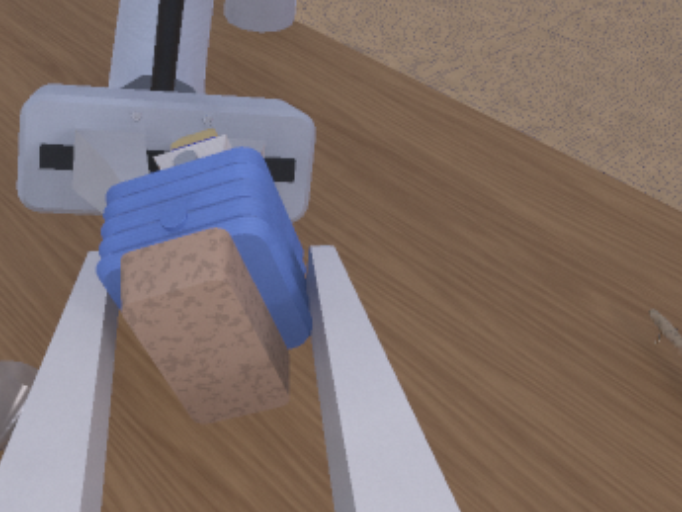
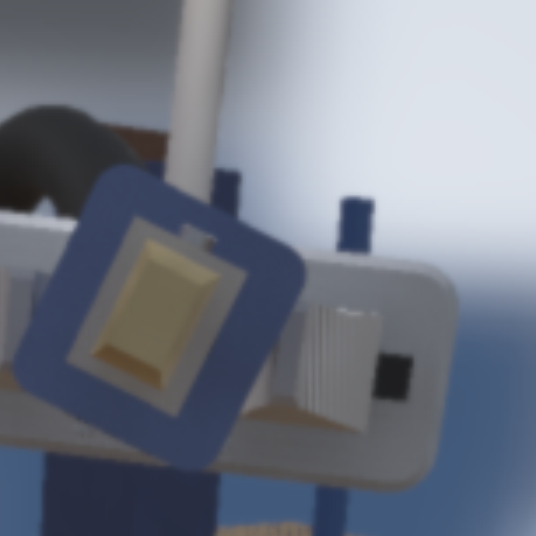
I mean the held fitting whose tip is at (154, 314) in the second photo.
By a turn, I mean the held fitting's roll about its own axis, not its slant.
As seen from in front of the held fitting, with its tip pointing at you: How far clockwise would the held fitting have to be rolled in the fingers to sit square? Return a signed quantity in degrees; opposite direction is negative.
-20
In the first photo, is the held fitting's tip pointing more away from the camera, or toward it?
Away
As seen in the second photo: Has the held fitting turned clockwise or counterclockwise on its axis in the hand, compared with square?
Clockwise
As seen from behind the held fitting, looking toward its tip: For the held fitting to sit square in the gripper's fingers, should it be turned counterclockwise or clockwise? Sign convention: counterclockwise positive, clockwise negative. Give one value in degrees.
-20
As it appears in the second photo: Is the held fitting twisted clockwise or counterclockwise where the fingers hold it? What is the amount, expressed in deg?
Clockwise, 20°
